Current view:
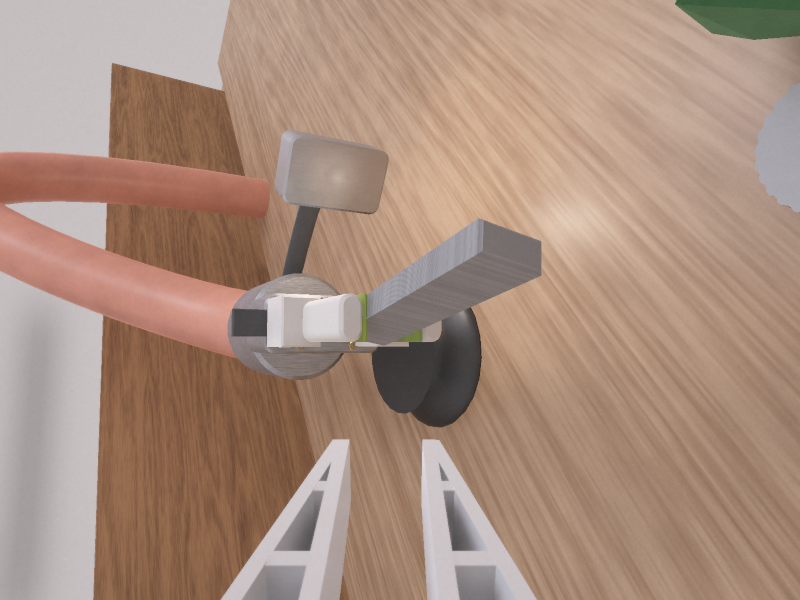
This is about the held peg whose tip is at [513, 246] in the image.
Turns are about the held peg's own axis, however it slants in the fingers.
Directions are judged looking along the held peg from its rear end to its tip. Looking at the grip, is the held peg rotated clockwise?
no

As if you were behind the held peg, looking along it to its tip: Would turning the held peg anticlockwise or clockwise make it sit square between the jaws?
clockwise

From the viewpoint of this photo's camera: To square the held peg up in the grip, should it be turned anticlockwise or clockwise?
anticlockwise

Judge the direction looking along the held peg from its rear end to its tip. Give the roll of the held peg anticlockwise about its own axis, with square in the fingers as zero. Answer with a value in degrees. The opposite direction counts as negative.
12
